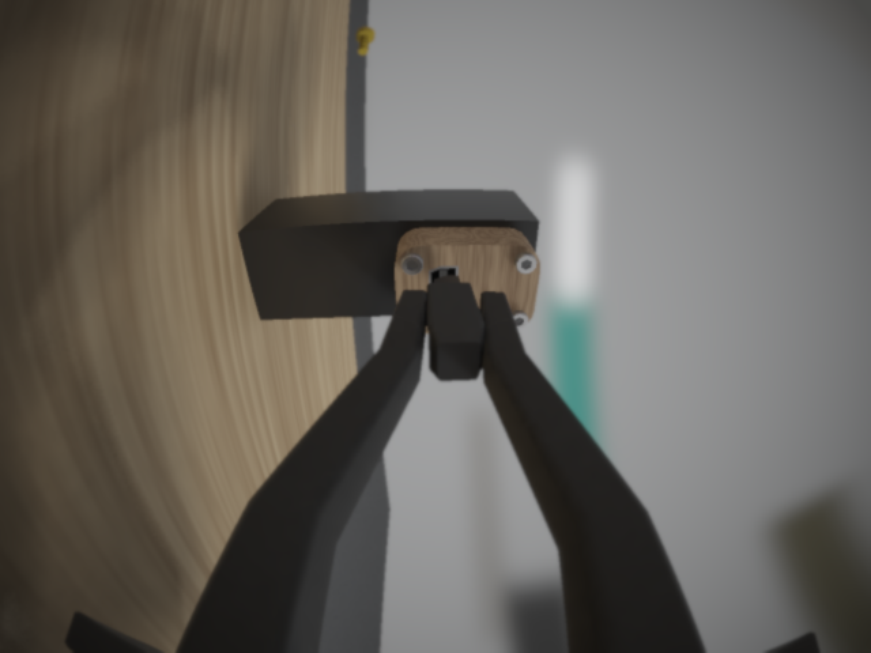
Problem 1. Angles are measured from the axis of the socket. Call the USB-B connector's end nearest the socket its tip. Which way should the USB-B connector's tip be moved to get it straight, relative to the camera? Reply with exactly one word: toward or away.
toward
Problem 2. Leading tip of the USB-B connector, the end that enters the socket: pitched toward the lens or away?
Away
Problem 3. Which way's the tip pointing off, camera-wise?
Away from the camera.
